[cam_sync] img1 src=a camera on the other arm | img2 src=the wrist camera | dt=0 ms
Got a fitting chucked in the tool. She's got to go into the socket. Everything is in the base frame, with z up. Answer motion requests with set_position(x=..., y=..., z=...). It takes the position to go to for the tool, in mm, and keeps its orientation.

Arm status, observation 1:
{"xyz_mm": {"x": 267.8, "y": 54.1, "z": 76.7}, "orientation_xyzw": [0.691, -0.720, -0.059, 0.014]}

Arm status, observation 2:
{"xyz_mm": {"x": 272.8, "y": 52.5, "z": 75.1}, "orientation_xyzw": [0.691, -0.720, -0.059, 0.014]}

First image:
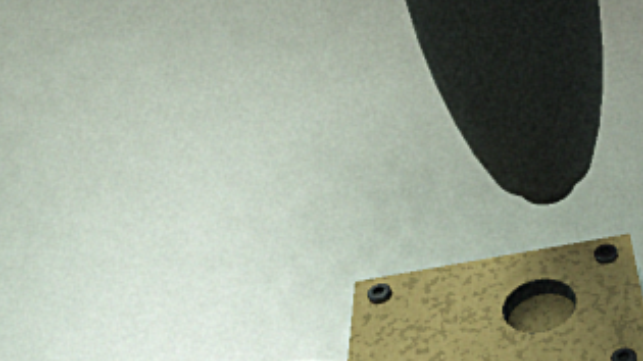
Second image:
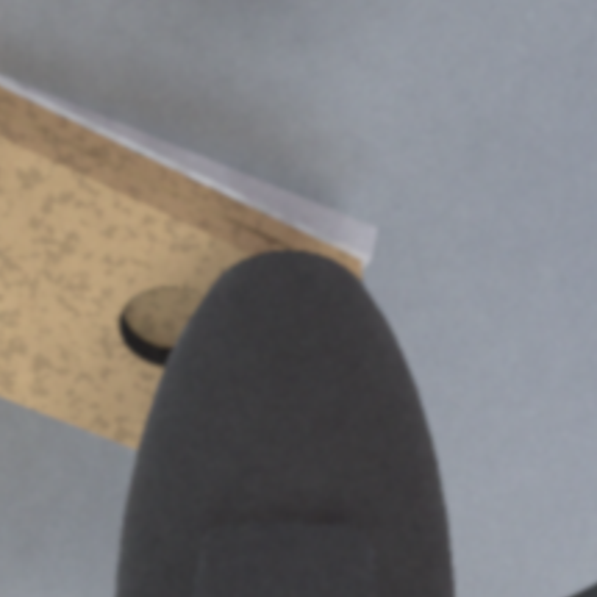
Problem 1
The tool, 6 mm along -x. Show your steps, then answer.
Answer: Now at {"x": 272.8, "y": 52.5, "z": 75.1}
Move by {"x": -6.0, "y": 0.0, "z": 0.0}
x: 272.8 - 6.0 = 266.8
y: 52.5 + 0.0 = 52.5
z: 75.1 + 0.0 = 75.1
Answer: set_position(x=266.8, y=52.5, z=75.1)

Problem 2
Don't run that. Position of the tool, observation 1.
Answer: {"x": 267.8, "y": 54.1, "z": 76.7}
